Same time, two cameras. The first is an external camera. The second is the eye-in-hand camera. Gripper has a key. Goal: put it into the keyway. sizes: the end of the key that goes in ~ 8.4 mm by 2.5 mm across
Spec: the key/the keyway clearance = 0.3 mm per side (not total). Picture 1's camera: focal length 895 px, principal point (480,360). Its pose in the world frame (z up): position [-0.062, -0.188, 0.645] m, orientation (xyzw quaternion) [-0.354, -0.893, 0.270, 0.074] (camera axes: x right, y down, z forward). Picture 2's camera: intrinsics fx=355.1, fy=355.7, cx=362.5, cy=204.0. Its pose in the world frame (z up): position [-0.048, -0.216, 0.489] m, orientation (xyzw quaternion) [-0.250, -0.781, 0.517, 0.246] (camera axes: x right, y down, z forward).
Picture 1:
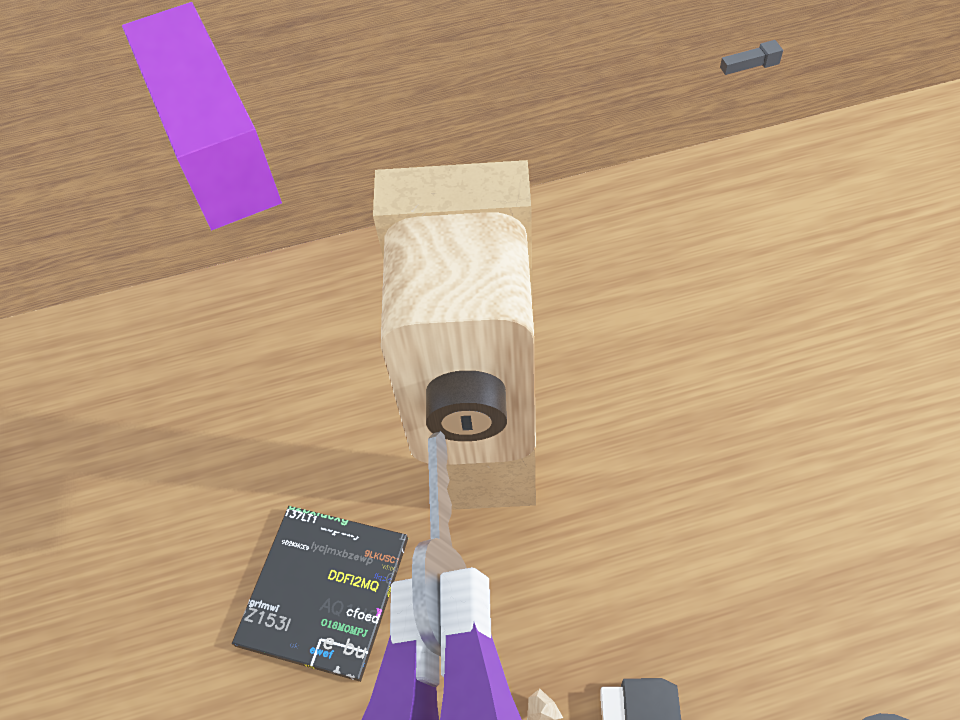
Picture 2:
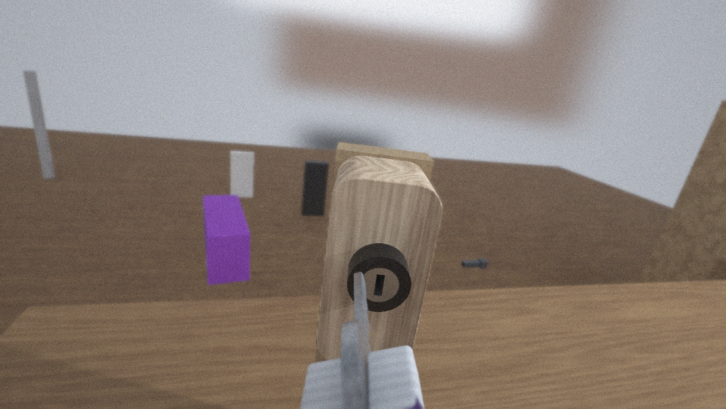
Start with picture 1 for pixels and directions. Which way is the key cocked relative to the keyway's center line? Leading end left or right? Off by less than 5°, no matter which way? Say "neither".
neither

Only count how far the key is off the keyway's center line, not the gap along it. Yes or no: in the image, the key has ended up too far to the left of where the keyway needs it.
Yes

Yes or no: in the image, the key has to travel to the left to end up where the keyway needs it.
No

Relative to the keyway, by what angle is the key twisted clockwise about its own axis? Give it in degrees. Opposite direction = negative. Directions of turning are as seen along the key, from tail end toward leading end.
-21

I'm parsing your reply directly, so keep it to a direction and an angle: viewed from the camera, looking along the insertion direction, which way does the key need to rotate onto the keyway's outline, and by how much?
clockwise 21°

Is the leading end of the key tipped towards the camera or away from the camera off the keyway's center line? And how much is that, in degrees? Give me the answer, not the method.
1° away

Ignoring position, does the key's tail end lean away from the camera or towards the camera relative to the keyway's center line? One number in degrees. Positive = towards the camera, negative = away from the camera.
1

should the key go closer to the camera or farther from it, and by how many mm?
farther from the camera, 5 mm

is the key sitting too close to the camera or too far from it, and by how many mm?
too close to the camera, 5 mm
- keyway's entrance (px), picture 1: (466,422)
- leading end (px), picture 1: (438,434)
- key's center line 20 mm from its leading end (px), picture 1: (440,500)
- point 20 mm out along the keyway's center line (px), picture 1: (468,486)
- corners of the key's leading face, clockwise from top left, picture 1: (432,433), (440,431), (444,435), (436,437)
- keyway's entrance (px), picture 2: (379,285)
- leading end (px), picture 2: (360,278)
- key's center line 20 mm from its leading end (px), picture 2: (362,315)
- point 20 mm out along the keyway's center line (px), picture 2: (381,321)
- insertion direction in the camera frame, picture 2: [0.00, -0.35, 0.94]
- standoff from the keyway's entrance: 6 mm
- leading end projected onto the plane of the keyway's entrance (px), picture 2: (360,268)
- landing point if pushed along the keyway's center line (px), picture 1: (438,414)
